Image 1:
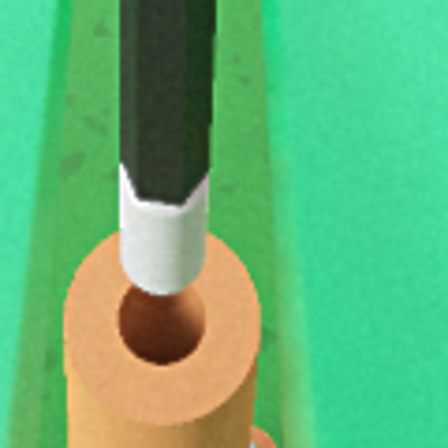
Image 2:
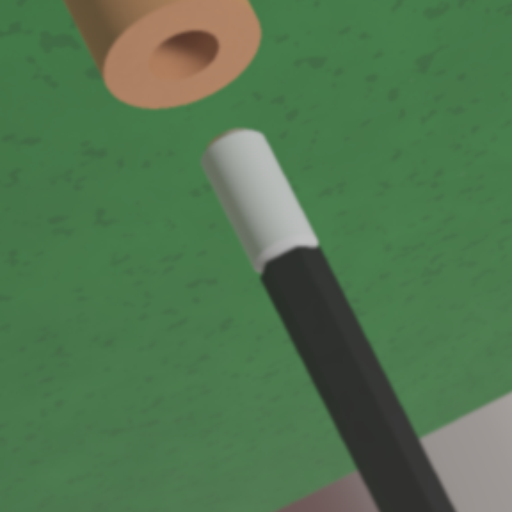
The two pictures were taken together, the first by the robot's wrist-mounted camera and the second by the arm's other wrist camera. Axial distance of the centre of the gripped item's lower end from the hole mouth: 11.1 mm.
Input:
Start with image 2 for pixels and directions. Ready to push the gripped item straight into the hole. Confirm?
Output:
Yes. It's lined up and straight, so slide it straight in.
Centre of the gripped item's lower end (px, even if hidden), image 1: [163, 256]
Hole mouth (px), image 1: [162, 318]
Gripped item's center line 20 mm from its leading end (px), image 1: [165, 131]
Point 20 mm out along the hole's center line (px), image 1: [163, 203]
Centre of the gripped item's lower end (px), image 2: [229, 144]
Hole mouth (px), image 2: [184, 55]
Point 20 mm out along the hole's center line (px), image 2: [265, 214]
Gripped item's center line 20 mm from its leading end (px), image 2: [311, 304]
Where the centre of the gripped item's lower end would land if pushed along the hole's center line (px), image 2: [184, 56]
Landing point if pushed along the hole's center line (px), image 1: [162, 318]
